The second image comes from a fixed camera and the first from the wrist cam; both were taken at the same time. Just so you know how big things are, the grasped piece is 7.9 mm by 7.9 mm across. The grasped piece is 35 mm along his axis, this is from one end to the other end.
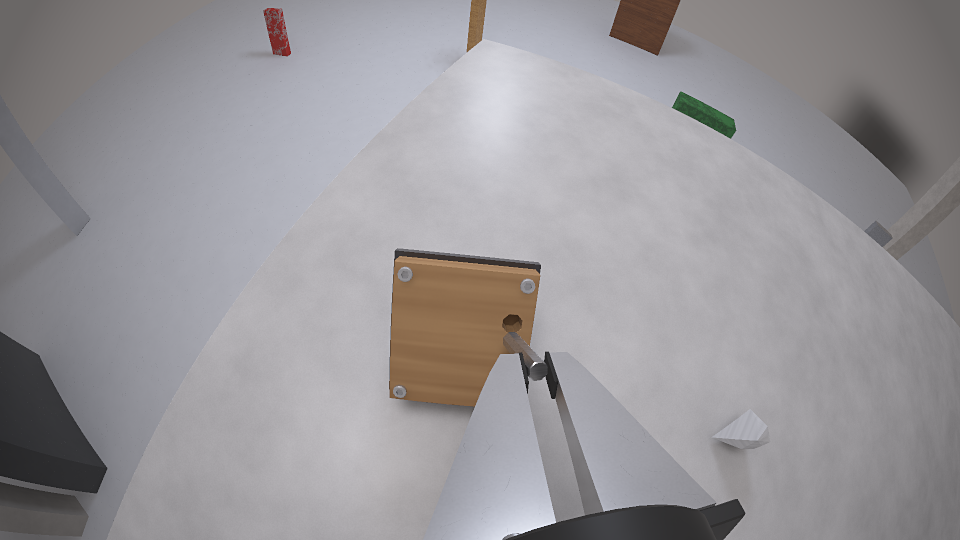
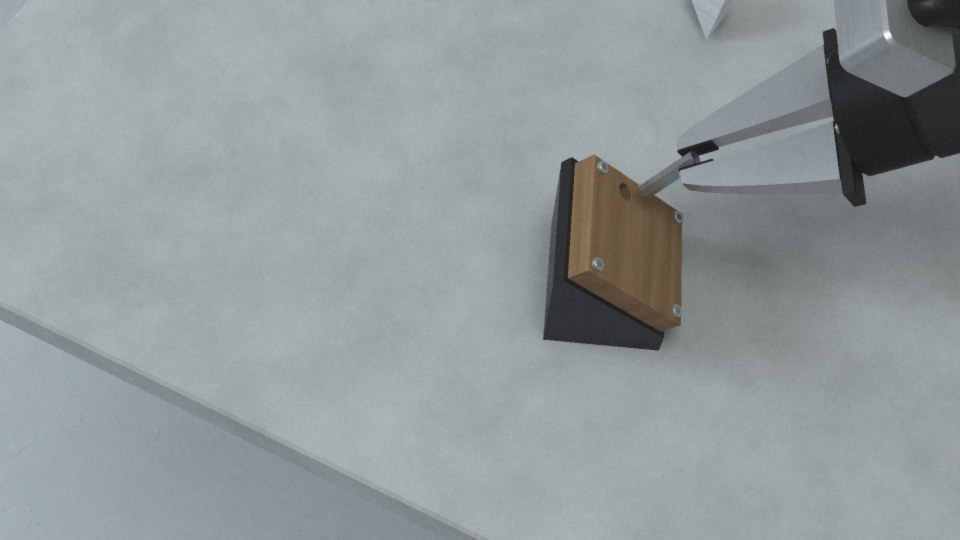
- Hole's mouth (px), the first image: [512, 324]
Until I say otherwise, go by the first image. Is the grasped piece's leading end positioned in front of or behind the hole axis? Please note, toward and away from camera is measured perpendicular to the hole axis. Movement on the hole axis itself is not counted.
Behind
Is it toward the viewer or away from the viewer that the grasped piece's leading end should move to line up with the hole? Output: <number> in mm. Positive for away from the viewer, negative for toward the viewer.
-4.5
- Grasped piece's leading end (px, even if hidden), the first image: [511, 339]
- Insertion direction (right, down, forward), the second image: [-0.69, 0.29, 0.66]
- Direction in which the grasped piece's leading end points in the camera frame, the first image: [-0.22, -0.17, 0.96]
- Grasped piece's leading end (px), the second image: [642, 192]
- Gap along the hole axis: 6.9 mm
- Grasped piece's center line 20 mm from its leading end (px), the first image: [525, 356]
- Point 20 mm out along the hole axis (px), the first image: [517, 340]
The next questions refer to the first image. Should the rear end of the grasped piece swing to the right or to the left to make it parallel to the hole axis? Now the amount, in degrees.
11° left
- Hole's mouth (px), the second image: [625, 191]
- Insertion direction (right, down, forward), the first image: [-0.03, -0.20, 0.98]
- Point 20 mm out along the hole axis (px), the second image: [656, 178]
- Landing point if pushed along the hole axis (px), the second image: [632, 197]
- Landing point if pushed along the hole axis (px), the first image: [509, 334]
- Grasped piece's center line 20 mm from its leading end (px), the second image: [672, 172]
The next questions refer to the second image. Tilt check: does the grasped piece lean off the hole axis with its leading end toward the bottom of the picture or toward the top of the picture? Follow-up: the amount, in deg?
10° down
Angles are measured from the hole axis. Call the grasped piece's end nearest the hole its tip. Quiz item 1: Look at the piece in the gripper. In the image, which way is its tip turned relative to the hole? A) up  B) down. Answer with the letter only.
B
